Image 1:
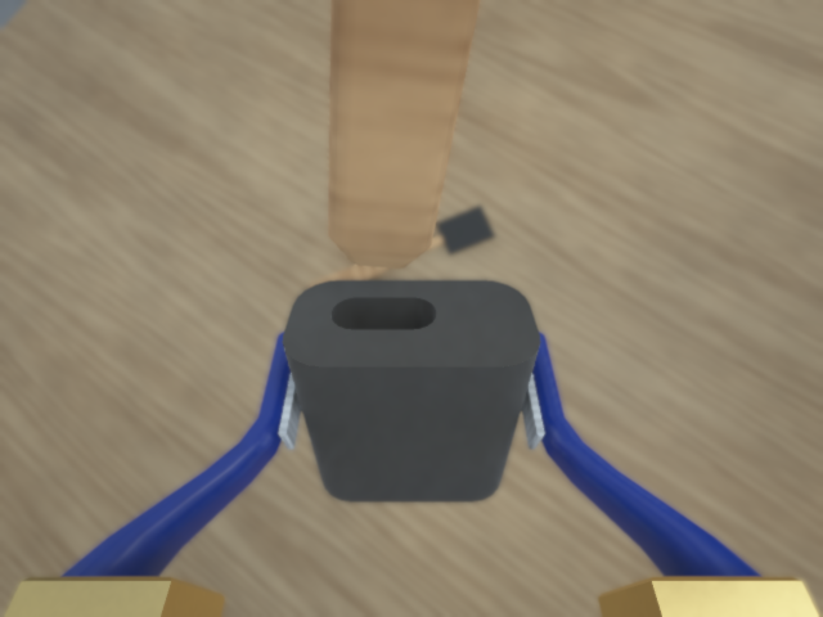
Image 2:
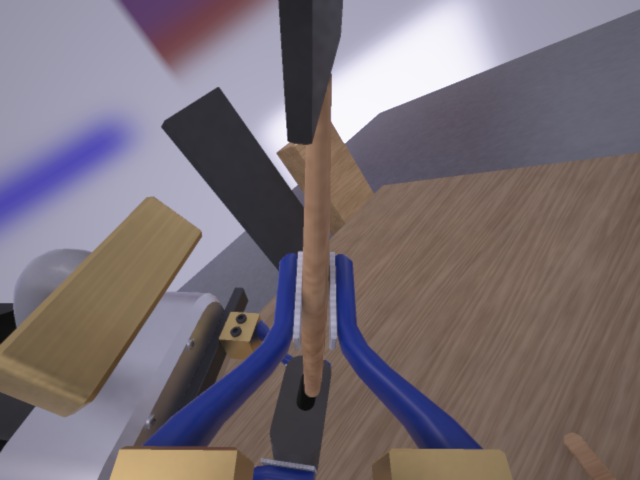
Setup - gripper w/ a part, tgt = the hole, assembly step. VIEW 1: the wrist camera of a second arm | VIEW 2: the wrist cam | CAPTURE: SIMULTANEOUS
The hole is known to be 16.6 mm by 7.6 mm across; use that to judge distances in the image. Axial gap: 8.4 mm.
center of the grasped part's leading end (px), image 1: [378, 260]
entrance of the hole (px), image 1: [383, 312]
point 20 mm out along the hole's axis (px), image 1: [377, 194]
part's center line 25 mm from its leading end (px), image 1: [397, 74]
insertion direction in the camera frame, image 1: [0.00, 0.76, 0.65]
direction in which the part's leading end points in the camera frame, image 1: [-0.14, 0.75, 0.65]
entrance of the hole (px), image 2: [307, 390]
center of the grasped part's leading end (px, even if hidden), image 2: [314, 380]
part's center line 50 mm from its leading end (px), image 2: [315, 321]
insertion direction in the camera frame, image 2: [-0.04, 0.75, 0.66]
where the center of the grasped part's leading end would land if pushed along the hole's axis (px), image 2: [313, 389]
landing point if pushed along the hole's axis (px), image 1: [380, 303]

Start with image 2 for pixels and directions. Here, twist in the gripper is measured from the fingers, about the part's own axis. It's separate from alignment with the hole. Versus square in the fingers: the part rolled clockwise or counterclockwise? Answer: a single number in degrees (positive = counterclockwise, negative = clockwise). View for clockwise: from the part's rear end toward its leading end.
-7

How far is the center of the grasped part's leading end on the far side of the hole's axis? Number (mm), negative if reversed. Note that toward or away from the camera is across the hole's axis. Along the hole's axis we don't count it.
+0.3

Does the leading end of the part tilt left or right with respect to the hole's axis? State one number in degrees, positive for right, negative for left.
+1

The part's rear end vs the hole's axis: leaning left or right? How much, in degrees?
left, 1 degree

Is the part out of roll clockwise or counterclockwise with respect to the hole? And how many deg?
counterclockwise, 2 degrees

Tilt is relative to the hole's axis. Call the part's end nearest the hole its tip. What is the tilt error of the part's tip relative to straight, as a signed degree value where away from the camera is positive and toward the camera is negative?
+8°

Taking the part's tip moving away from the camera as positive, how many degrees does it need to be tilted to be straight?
-8°
